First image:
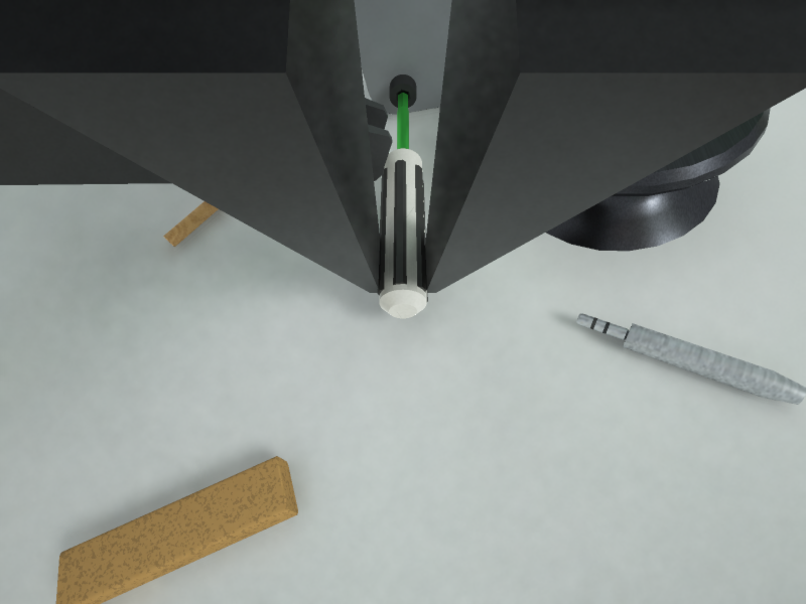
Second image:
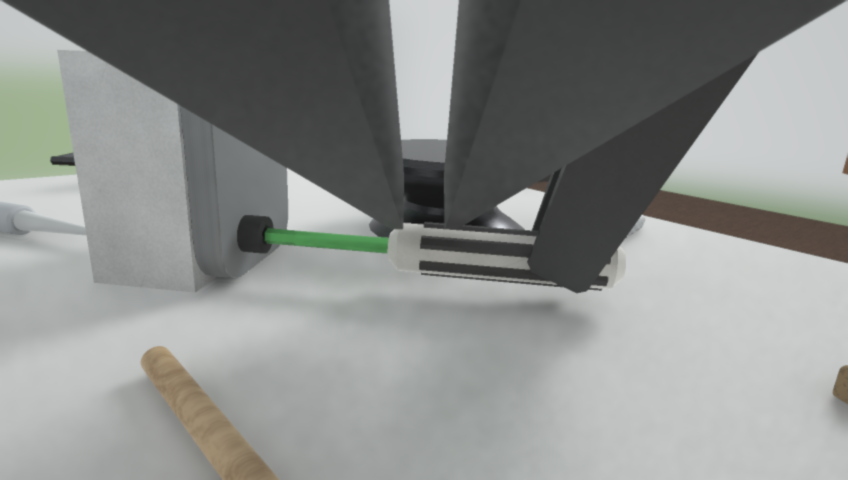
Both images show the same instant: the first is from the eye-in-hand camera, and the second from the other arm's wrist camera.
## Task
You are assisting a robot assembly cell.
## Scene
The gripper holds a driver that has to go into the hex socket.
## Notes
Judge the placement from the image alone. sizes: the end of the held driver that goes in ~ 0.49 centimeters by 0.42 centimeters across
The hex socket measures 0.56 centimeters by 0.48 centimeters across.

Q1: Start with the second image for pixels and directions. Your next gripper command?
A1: Roll the driver 12° anticlockwise, as seen from its rear end. Then guide it straight in.
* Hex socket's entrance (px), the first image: (403, 96)
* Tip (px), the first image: (403, 97)
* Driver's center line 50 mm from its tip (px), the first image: (403, 178)
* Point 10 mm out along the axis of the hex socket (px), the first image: (403, 110)
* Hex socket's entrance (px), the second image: (266, 235)
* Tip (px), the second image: (266, 235)
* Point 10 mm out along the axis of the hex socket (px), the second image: (297, 237)
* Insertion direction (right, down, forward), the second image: [-0.99, -0.08, 0.12]
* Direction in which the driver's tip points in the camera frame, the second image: [-0.99, -0.08, 0.12]
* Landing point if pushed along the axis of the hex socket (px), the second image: (266, 235)
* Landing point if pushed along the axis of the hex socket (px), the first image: (403, 97)
